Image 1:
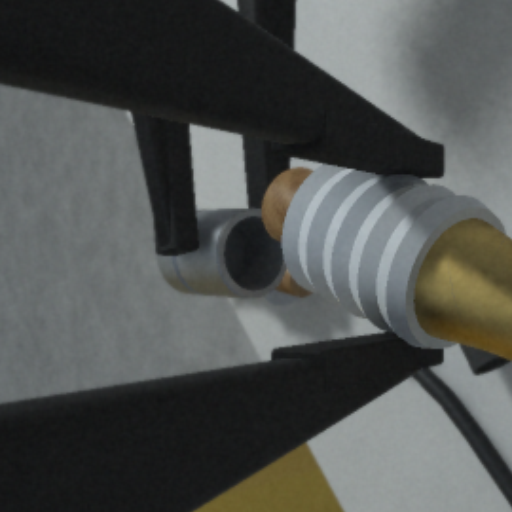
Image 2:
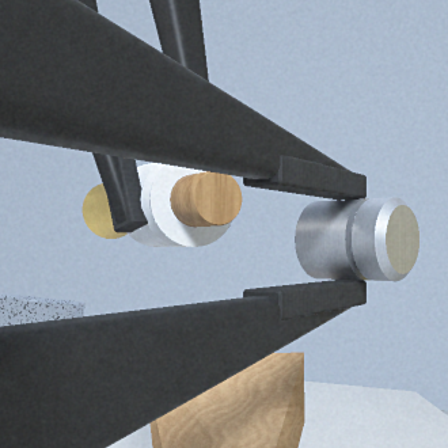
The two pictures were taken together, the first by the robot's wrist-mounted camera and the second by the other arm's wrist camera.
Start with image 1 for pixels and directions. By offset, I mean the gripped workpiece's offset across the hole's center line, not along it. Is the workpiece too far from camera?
No

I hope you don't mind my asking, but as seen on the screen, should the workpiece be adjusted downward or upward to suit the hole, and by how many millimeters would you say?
Downward, 9.7 mm

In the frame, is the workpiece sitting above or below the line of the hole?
Above

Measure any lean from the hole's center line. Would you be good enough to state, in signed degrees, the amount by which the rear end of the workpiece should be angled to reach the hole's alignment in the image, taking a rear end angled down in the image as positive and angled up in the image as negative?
-17°

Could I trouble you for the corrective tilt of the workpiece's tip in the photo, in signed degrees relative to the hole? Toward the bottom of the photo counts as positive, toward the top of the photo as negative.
+17°
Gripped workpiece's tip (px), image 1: [292, 204]
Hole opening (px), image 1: [254, 253]
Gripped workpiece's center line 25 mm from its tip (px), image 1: [383, 245]
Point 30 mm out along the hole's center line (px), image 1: [352, 256]
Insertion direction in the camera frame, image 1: [-0.73, -0.03, 0.68]
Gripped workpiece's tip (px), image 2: [218, 197]
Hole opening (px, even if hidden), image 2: [318, 240]
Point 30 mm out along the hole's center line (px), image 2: [230, 240]
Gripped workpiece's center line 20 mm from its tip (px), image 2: [184, 201]
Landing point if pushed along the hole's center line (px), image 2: [294, 193]
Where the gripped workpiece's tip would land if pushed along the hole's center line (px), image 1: [212, 206]

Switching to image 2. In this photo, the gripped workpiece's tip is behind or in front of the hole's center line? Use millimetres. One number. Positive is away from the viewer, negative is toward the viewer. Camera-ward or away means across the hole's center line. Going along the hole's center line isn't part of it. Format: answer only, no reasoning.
-8.7

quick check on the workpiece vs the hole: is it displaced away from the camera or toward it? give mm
toward the camera, 8.7 mm
